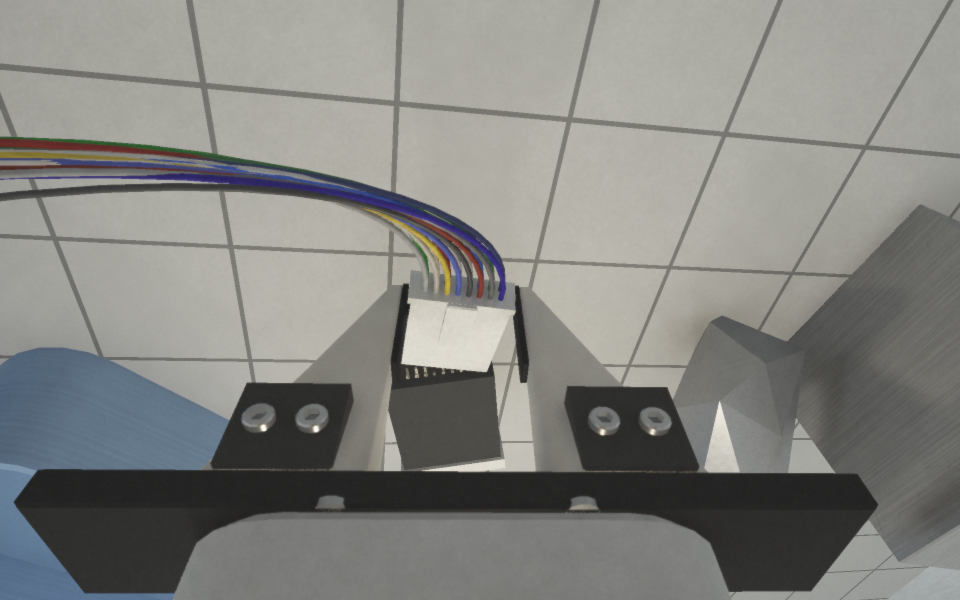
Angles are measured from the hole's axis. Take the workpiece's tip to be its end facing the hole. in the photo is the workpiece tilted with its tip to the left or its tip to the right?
left
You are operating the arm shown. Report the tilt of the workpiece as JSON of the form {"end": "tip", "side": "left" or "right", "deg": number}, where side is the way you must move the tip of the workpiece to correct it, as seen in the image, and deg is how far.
{"end": "tip", "side": "right", "deg": 12.4}
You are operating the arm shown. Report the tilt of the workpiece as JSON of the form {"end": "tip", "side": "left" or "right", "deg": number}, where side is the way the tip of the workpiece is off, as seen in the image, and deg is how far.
{"end": "tip", "side": "left", "deg": 12.4}
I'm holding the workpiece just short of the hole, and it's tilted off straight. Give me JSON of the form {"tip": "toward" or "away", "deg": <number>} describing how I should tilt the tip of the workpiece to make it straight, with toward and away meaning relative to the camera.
{"tip": "toward", "deg": 16.8}
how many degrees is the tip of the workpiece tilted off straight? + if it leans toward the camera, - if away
-16.8°
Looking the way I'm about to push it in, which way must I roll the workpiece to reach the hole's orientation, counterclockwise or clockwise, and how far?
Counterclockwise, 5.7°.
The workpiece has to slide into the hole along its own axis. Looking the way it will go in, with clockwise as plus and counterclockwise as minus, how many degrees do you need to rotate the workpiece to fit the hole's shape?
-5.7°
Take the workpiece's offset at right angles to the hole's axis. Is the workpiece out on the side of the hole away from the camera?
No
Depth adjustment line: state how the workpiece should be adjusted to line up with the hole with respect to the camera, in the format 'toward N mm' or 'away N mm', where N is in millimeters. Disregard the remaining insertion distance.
away 1.3 mm
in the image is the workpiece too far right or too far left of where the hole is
too far right
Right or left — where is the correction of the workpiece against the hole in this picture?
Left
